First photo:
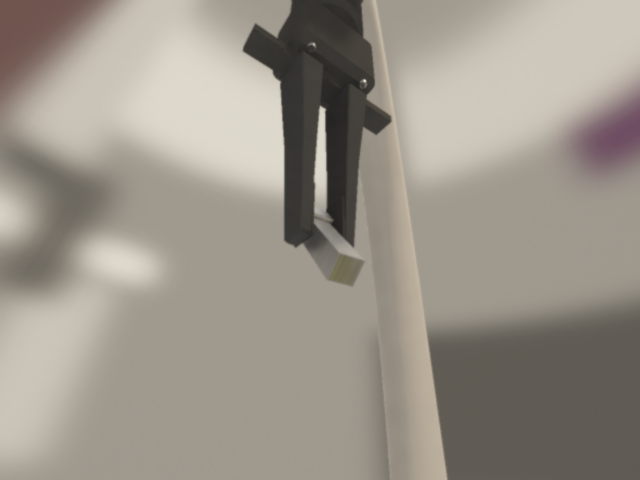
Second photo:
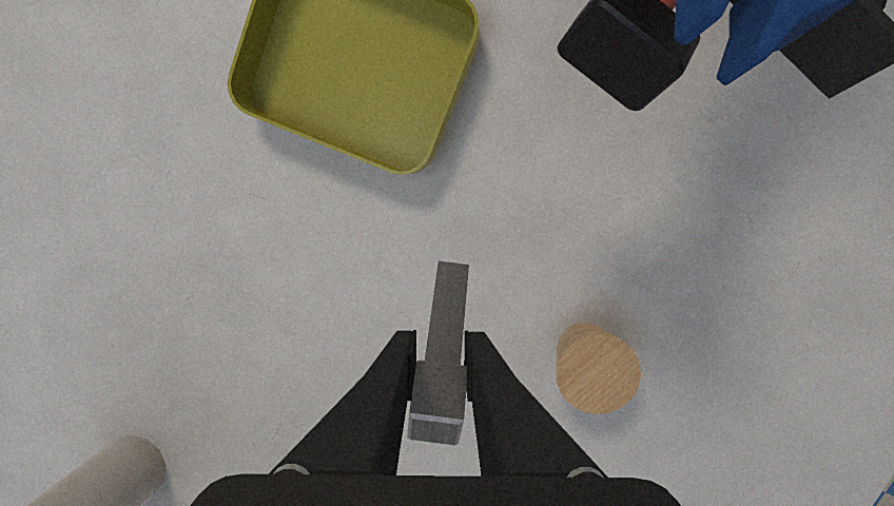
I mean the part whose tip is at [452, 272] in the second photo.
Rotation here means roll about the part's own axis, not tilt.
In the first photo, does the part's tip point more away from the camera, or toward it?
Toward
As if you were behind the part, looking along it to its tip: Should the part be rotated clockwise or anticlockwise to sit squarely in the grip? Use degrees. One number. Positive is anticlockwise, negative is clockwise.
4
